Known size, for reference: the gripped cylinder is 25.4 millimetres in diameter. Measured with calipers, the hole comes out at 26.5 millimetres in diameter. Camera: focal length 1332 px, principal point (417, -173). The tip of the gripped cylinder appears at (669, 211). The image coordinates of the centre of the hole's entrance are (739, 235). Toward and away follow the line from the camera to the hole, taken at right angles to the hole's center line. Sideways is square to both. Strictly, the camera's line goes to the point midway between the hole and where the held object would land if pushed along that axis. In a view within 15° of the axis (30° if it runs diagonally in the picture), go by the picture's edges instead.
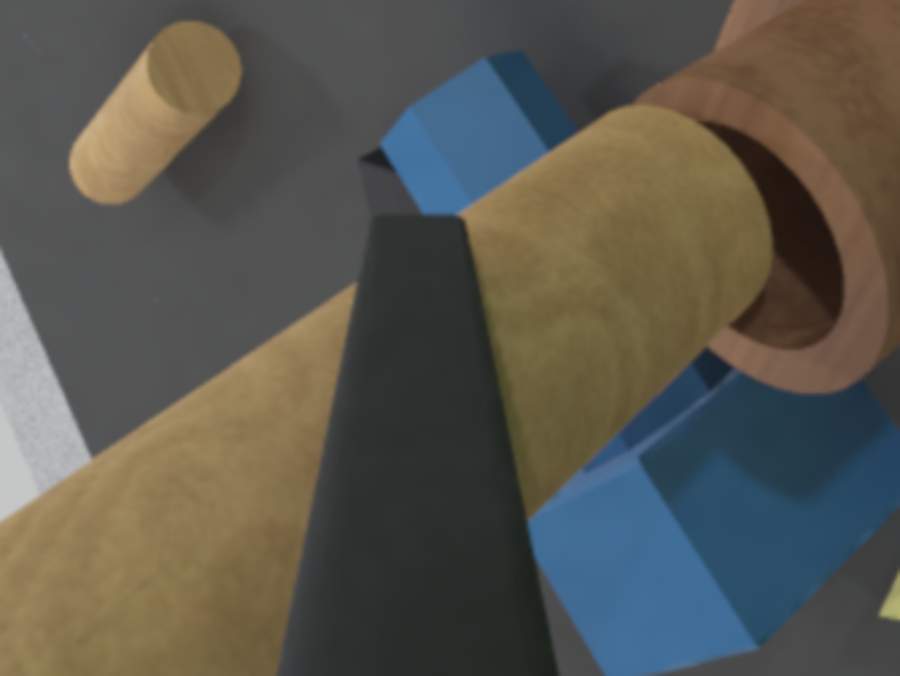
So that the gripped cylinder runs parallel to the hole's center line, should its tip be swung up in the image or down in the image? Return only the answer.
Down
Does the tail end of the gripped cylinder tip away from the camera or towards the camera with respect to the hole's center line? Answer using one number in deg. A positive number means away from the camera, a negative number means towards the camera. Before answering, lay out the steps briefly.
If it were straight, the gripped cylinder would be seen about 52° from end-on
It's seen about 43° from end-on
Its tail end leans 52 - 43 = 9° towards the camera, so its tip points away from the camera
Final answer: -9
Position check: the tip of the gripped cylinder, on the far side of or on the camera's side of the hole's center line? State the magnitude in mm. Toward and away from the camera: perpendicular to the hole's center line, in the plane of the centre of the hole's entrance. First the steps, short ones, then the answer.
Tip at (669, 211), hole at (739, 235)
Gap along the axis ≈ 2.2 mm
Pushed straight in, it lands at (682, 203)
Its miss has a component of 28.7 px away from the camera
Scale that way ≈ 5.67 px/mm
Offset = 28.7 / 5.67 = 5.1 mm
Final answer: 5.1 mm to the far side
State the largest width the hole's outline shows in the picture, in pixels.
259
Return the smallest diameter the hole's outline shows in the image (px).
155
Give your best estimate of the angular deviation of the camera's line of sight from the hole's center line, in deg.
50
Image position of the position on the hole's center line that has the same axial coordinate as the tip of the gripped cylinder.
(726, 244)
